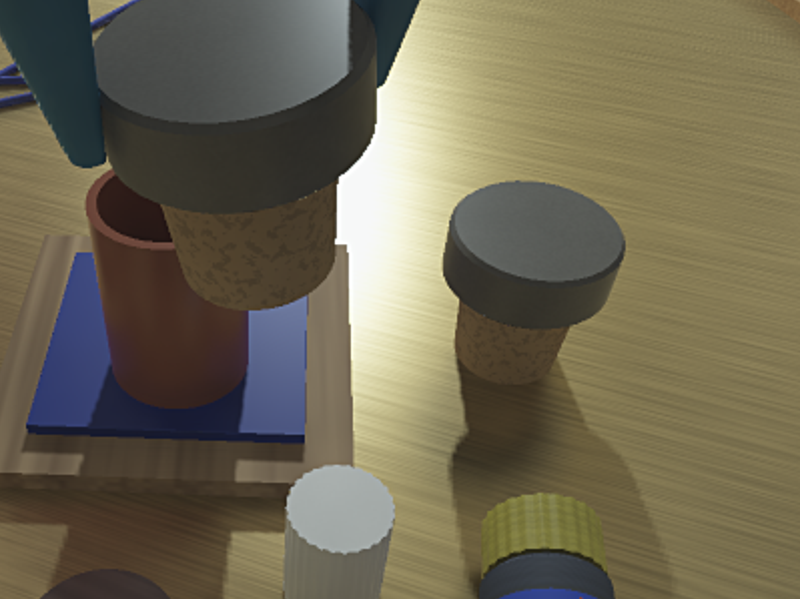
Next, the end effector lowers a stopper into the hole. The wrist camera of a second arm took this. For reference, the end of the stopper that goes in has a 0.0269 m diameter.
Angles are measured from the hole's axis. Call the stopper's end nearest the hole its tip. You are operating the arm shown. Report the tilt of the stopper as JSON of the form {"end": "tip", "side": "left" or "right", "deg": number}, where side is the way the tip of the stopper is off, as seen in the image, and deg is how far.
{"end": "tip", "side": "right", "deg": 6.4}

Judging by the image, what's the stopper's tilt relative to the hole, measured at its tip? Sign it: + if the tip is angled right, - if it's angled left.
6.4°

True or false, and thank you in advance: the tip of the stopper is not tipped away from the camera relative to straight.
False

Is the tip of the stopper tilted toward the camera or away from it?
away

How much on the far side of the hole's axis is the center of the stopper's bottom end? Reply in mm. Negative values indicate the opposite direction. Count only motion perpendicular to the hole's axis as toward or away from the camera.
-35.4

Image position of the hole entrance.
[166, 199]

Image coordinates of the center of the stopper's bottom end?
[258, 255]

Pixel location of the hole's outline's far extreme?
[166, 159]

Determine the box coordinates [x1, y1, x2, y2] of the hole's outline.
[96, 160, 236, 242]

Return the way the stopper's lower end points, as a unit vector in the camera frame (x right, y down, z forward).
[0.09, 0.62, 0.78]

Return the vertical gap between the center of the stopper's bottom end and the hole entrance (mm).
13.4 mm

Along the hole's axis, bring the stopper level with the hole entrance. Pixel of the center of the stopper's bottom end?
[258, 318]
